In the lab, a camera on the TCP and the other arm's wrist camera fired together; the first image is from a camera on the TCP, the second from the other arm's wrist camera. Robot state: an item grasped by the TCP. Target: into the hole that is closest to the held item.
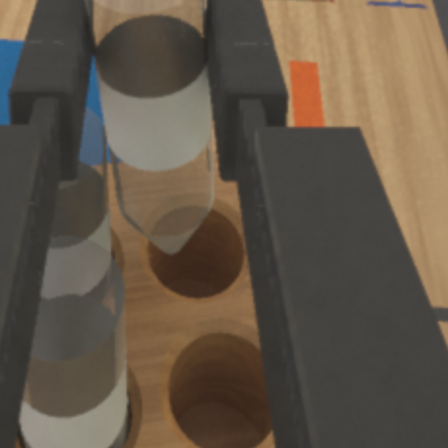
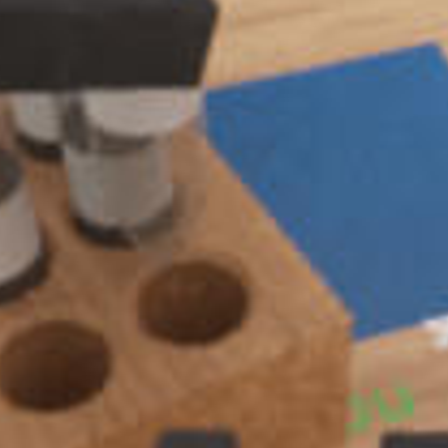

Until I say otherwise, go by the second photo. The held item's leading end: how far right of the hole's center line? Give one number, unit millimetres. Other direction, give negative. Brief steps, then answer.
Tip at [162, 259], hole at [191, 296]
Gap along the axis ≈ 6.4 mm
Pushed straight in, it lands at [165, 280]
Its miss has a component of 23.7 px left
Scale that way ≈ 5.05 px/mm
Offset = 23.7 / 5.05 = 4.7 mm
Answer: -4.7
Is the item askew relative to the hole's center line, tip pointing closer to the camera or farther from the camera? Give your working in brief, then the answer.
If it were straight, the item would be seen about 42° from end-on
It's seen about 47° from end-on
Its tail end leans 47 - 42 = 5° farther from the camera, so its tip points closer to the camera
Answer: Closer
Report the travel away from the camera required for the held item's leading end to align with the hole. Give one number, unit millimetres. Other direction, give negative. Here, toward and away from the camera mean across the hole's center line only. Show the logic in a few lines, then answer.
The second photo: tip at [162, 259], hole at [191, 296]
The first photo: tip at [171, 243], hole at [196, 245]
Let g be the gap along the axis, d the offset away from the second photo's camera, and s the offset to the right in the second photo
s ≈ -4.7 mm
In the second photo it looks 7.9 mm out along the axis: 0.64 g + 0.77 d + 0.01 s = 7.9
In the first photo it looks -5.5 mm across the axis (right is positive): -0.99 d + 0.14 s = -5.5
Solving: g = 6.5 mm, d = 4.9 mm
Answer: -4.9
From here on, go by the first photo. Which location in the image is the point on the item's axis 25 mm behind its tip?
[163, 171]
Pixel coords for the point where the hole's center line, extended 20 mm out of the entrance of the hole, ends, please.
[199, 193]
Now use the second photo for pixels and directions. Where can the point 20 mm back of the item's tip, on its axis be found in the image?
[153, 182]
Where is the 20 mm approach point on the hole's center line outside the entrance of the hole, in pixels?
[183, 228]
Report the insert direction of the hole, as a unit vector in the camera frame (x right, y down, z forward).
[-0.01, 0.66, 0.75]
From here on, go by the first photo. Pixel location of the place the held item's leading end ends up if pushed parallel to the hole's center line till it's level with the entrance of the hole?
[170, 258]
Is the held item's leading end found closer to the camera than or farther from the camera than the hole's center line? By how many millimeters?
3.8 mm closer
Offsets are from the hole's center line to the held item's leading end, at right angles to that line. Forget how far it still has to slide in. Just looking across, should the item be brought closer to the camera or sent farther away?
farther away
